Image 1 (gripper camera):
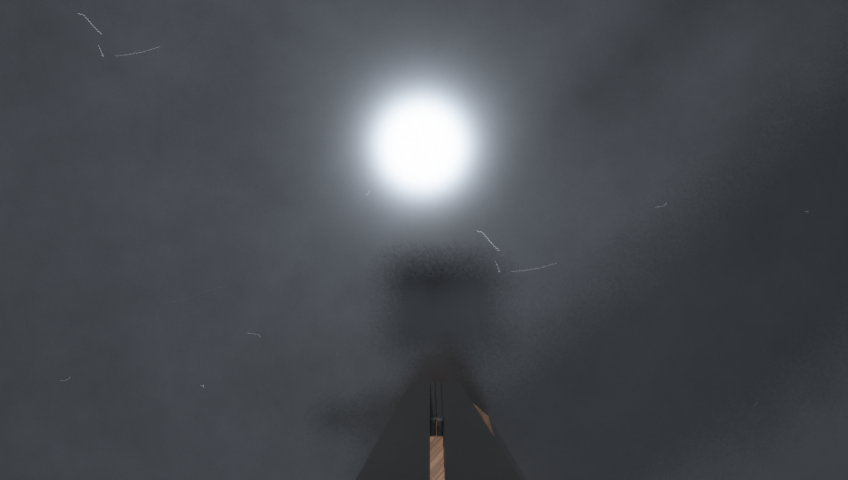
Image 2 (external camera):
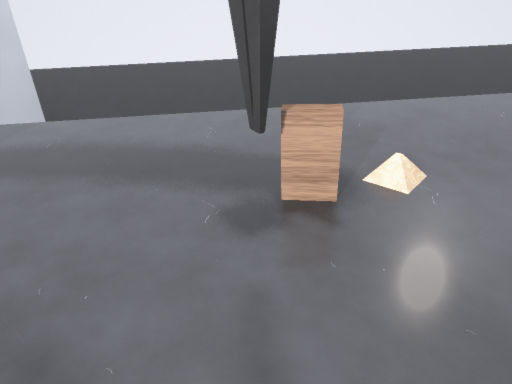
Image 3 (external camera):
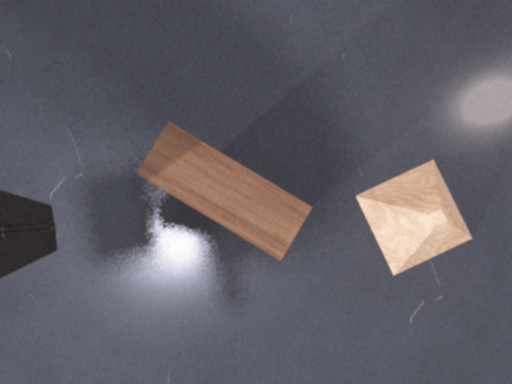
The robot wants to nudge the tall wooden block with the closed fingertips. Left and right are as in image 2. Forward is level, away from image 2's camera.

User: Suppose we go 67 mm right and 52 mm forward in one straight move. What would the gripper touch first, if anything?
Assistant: The tall wooden block
